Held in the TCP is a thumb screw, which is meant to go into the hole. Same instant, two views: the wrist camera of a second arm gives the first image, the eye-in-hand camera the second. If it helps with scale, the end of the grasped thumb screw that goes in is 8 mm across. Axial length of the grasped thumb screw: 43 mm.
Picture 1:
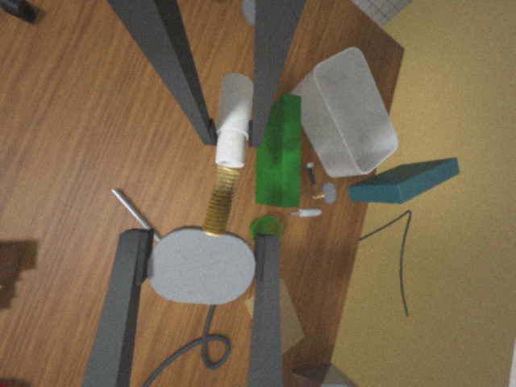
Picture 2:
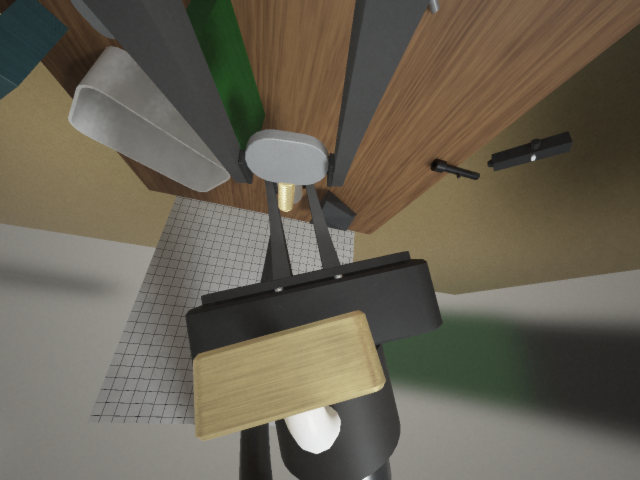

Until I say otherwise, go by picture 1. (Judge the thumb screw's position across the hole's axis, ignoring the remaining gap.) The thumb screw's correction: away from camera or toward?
Away from the camera.
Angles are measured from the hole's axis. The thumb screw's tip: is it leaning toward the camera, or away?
toward
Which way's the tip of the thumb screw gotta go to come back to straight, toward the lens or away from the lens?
Away
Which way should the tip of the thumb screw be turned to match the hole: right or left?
Left
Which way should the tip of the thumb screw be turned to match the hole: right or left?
Left
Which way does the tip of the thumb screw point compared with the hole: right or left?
Right
